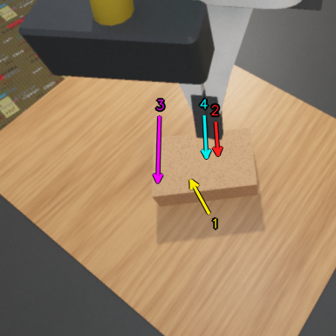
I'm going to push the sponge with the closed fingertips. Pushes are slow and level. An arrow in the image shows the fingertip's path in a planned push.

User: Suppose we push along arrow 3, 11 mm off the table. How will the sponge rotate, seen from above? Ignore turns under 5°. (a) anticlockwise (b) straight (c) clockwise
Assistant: a
